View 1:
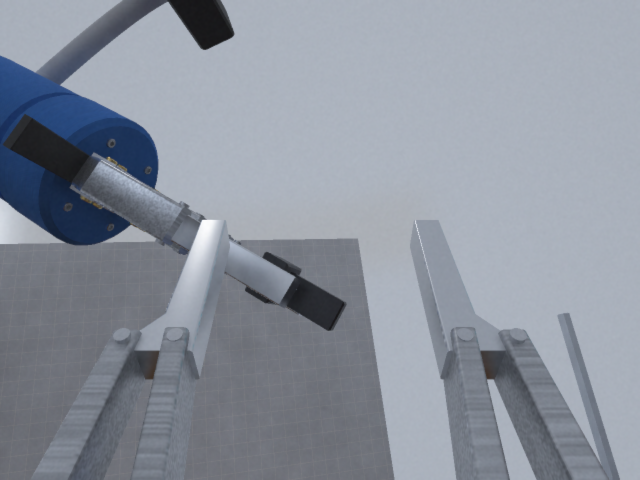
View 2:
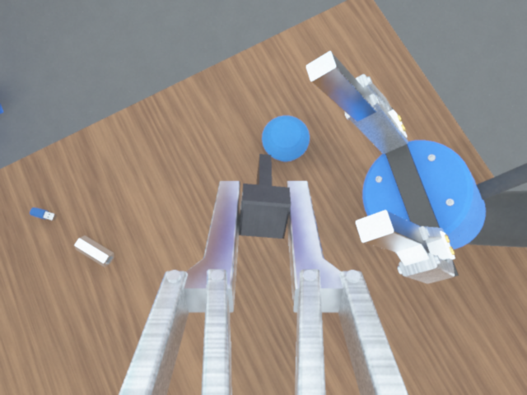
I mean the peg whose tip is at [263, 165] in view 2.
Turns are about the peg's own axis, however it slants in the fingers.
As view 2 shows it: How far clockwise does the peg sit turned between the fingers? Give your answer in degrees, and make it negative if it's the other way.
6.2
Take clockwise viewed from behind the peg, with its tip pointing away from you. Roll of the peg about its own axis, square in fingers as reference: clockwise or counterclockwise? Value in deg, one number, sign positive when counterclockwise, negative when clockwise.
-6.2
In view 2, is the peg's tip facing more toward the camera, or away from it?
Away
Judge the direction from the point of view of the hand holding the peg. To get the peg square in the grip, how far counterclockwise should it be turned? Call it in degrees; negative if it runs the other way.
6.2
